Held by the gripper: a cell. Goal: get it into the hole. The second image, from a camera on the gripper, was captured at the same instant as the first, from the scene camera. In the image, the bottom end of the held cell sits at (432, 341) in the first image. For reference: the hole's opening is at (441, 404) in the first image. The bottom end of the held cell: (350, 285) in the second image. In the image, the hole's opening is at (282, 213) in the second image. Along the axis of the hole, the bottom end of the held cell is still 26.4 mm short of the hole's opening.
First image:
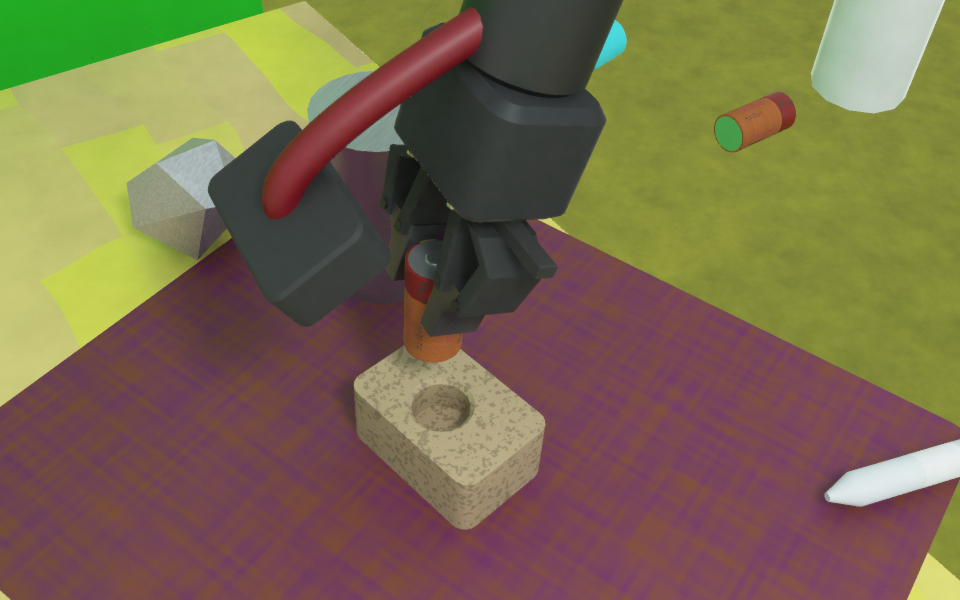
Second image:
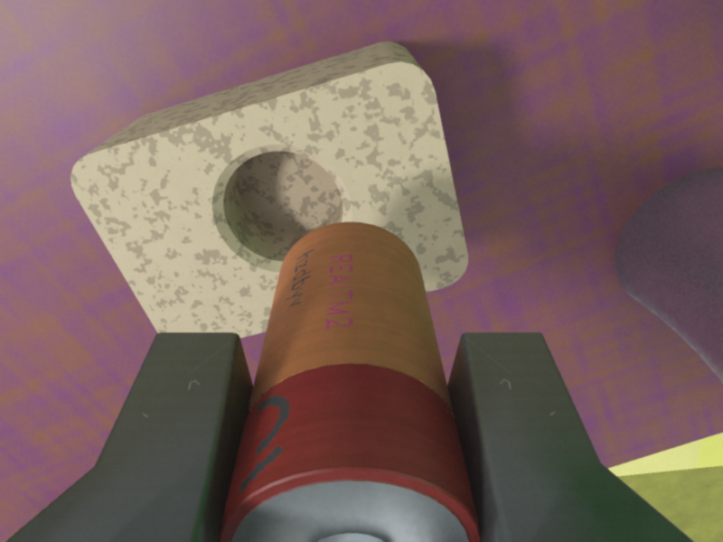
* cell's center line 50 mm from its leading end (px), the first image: (436, 259)
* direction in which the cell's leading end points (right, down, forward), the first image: [-0.06, 0.70, 0.71]
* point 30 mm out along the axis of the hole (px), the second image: (263, 282)
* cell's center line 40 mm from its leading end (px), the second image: (350, 471)
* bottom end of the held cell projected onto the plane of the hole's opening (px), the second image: (350, 224)
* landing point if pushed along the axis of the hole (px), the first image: (432, 379)
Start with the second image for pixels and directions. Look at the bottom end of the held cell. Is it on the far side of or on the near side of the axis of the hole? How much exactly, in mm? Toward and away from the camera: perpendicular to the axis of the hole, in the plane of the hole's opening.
far side, 0.5 mm
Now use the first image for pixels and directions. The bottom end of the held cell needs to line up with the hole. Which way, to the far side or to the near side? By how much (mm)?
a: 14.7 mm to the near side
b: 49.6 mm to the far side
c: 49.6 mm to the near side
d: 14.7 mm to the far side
a
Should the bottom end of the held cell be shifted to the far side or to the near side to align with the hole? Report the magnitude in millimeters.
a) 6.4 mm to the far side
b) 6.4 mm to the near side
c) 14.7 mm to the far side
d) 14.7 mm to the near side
d
